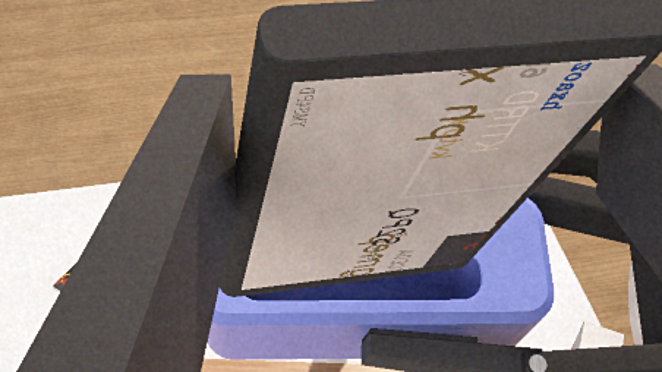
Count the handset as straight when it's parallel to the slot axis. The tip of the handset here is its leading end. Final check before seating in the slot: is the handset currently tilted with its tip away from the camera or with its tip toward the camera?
It is tilted with its tip 2° toward the camera.

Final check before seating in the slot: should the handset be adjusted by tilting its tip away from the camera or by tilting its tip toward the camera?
It should be adjusted by tilting its tip 2° away from the camera.

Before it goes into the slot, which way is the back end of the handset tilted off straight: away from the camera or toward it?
The back end is tilted 2° away from the camera.

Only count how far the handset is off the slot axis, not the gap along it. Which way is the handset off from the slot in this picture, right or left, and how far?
Left, 3.7 mm

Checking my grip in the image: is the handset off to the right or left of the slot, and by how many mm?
Left, 3.7 mm

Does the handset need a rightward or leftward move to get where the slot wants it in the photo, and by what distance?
Rightward, 3.7 mm

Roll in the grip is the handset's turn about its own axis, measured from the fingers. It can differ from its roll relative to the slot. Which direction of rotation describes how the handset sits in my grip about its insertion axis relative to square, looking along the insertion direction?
Counterclockwise

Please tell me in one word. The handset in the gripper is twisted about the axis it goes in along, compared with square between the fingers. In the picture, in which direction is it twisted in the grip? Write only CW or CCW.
CCW

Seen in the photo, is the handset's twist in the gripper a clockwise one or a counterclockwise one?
It's a counterclockwise twist.

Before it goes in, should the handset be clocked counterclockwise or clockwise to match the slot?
clockwise

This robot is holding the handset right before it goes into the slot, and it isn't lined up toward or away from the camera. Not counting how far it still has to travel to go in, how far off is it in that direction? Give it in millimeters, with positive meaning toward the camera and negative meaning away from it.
+7.0 mm

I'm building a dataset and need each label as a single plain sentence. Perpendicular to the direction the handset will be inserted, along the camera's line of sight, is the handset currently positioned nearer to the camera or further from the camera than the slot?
It is positioned nearer to the camera.

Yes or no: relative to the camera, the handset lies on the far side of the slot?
No

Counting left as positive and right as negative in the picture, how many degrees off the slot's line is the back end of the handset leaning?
-6°

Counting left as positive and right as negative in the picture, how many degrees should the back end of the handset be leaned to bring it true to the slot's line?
6°

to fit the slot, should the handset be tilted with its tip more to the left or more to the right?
right
